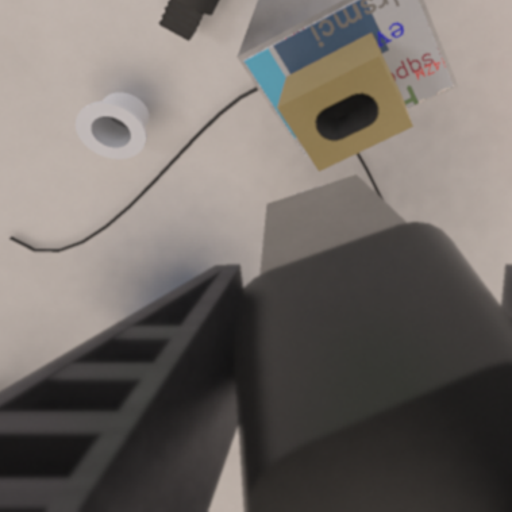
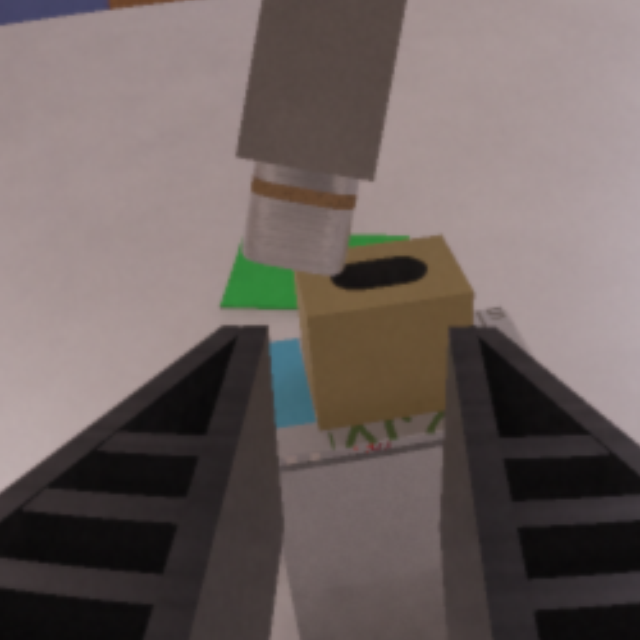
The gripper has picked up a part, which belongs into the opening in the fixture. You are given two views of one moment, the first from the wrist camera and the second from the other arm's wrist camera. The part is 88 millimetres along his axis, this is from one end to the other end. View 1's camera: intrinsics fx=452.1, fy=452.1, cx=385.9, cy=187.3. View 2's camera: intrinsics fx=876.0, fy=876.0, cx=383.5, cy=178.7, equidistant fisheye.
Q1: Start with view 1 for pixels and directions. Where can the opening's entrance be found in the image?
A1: (347, 117)
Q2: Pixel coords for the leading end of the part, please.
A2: (316, 203)
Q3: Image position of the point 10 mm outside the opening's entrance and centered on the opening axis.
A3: (348, 133)
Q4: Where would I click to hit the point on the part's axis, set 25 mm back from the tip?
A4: (326, 230)
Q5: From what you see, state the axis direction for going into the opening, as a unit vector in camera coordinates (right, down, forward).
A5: [-0.10, -0.52, 0.85]
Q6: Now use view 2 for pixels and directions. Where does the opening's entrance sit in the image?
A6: (379, 272)
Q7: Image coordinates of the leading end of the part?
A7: (291, 262)
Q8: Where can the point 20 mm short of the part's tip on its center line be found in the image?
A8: (313, 136)
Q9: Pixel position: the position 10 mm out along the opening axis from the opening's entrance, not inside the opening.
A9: (376, 223)
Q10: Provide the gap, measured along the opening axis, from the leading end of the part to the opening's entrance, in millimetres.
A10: 11.8
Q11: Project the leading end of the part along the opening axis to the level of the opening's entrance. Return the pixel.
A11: (298, 325)
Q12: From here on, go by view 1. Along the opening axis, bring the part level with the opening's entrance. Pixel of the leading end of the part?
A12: (317, 180)
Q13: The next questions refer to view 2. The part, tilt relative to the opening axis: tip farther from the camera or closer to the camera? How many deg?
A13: 16 degrees closer
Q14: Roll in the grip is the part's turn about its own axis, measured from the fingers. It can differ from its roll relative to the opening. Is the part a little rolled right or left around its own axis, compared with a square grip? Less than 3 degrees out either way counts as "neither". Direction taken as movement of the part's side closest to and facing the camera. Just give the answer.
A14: right
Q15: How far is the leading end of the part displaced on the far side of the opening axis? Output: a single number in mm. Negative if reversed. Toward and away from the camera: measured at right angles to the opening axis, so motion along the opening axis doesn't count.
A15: -14.5
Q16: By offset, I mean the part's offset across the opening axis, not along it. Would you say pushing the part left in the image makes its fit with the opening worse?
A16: Yes
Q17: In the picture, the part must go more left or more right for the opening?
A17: More right
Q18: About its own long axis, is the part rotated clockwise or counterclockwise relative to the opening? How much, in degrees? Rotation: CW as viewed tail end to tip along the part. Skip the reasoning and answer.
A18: 13 degrees clockwise
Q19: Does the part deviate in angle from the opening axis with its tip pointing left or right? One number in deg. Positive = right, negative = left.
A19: -14
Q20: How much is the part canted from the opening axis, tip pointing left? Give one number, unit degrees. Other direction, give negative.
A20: 14
